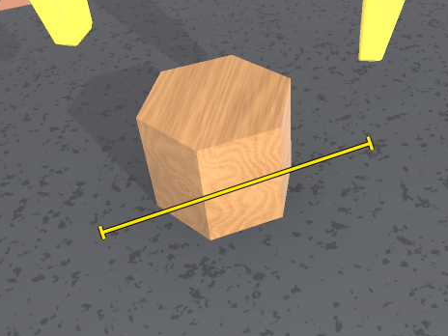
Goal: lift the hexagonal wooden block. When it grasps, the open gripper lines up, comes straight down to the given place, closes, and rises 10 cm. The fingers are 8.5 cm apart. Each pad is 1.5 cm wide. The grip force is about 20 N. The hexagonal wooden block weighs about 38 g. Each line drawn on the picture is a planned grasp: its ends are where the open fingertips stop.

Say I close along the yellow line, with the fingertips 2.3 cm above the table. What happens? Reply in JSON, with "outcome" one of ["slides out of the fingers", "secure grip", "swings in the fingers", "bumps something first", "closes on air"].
{"outcome": "slides out of the fingers"}
